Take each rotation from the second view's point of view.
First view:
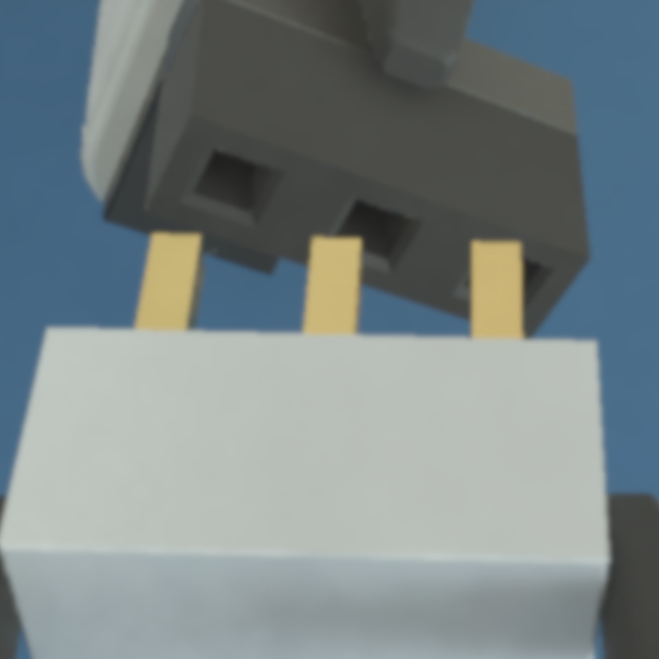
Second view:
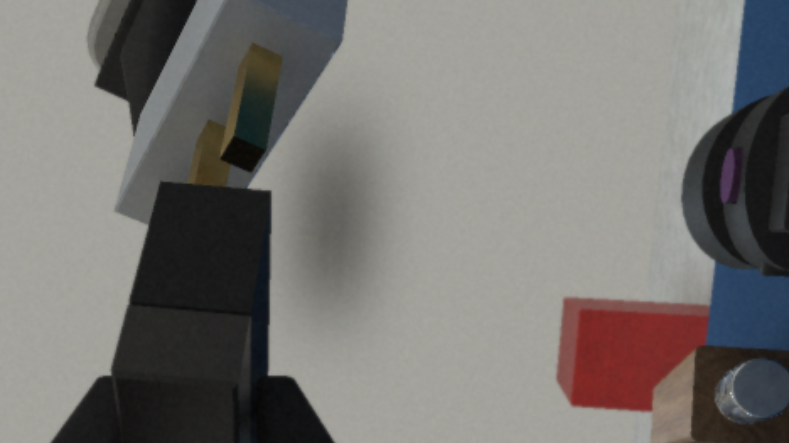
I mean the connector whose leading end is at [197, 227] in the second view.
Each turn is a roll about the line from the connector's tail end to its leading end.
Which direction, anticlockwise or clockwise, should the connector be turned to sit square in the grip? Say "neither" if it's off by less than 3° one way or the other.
neither
